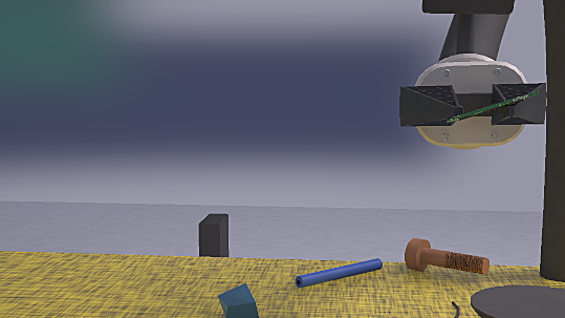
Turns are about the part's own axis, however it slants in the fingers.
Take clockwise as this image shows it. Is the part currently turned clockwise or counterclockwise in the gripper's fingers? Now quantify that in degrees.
counterclockwise, 17°
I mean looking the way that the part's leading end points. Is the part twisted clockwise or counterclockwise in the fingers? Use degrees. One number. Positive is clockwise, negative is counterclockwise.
17
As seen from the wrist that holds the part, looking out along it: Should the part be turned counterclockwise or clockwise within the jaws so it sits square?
counterclockwise
